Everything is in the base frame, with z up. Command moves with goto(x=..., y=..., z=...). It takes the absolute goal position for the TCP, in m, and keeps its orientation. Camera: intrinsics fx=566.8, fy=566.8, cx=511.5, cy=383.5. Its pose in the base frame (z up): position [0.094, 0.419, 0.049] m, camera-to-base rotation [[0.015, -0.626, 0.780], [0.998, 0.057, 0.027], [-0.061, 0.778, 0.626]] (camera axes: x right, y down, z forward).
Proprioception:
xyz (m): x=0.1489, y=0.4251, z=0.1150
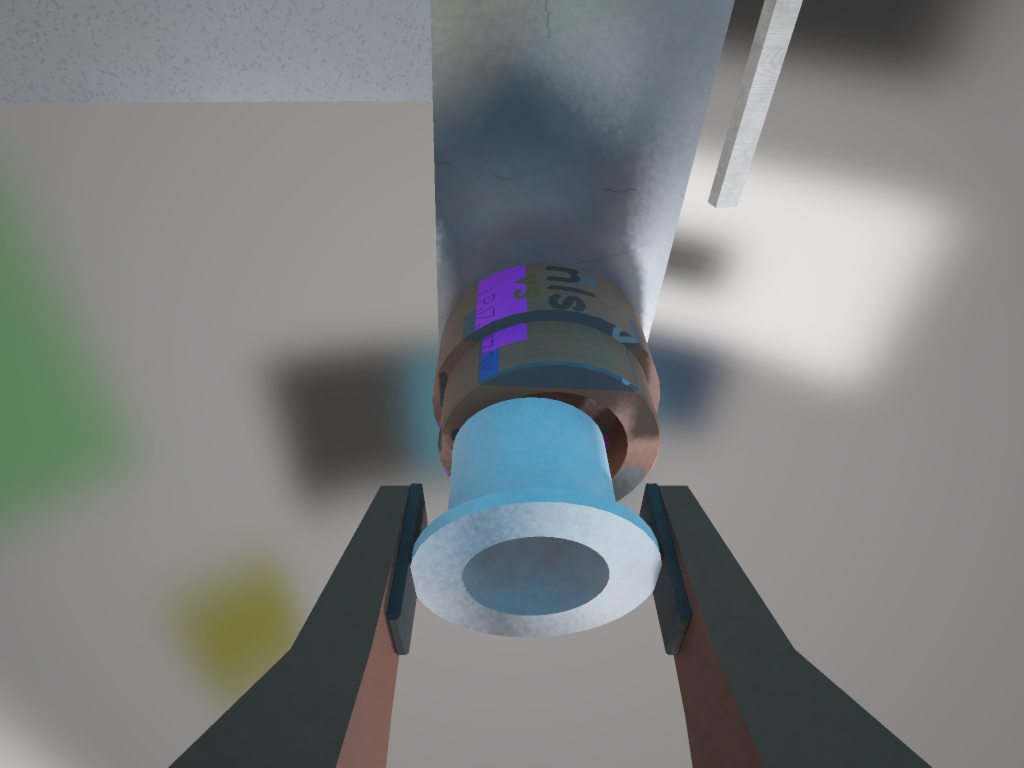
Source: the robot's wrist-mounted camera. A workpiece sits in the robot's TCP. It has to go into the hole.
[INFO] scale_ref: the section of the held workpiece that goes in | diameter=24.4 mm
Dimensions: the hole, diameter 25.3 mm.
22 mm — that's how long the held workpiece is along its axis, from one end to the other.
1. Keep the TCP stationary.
goto(x=0.1489, y=0.4251, z=0.1150)
